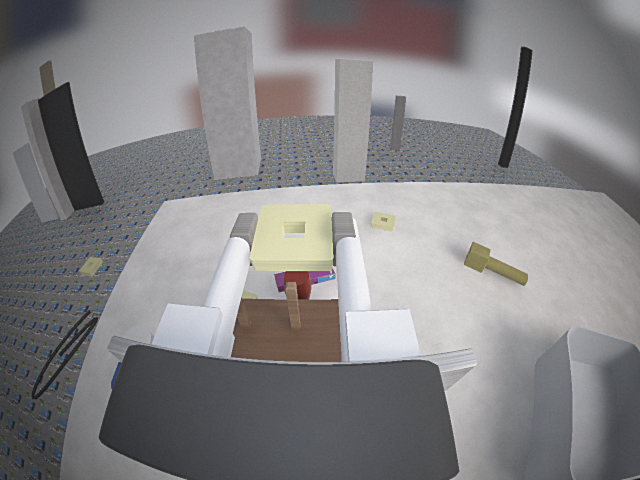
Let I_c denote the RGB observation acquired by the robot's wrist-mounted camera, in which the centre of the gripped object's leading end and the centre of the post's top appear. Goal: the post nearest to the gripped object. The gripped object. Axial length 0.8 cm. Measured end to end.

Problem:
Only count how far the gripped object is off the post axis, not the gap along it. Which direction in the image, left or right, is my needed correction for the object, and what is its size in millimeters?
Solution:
Left, 4.6 mm
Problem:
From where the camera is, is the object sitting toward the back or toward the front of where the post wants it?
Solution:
front
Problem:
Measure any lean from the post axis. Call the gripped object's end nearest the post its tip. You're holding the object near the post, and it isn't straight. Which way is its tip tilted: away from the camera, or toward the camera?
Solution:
away
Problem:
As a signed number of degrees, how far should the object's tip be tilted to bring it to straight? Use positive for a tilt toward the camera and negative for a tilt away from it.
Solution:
+9°
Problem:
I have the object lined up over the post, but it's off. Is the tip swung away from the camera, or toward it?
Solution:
Away from the camera.
